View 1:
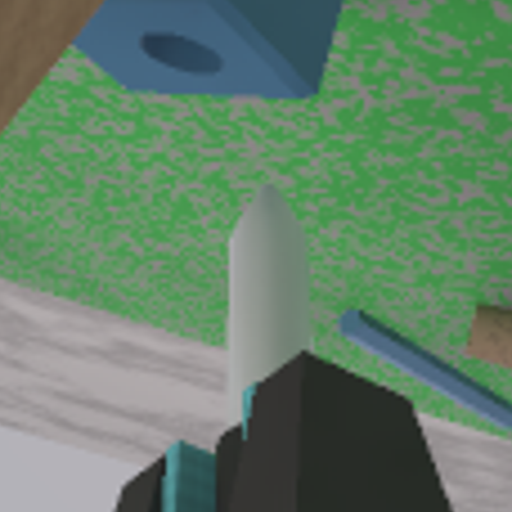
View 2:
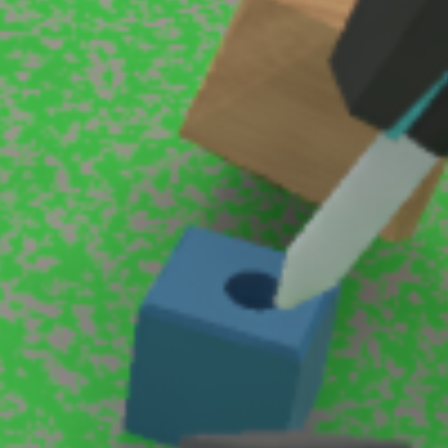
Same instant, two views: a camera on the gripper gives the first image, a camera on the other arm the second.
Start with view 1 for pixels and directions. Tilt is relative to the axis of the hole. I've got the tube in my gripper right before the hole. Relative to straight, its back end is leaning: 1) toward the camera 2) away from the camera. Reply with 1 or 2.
1

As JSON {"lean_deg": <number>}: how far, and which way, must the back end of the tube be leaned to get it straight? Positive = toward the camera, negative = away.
{"lean_deg": -27}

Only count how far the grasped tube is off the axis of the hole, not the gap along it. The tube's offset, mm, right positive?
13 mm

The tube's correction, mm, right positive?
-13 mm

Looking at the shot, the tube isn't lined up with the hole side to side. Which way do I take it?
Left

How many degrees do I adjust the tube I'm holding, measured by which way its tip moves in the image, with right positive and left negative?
10°

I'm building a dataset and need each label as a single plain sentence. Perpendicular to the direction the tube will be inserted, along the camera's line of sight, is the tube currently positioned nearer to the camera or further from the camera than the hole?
It is positioned further from the camera.
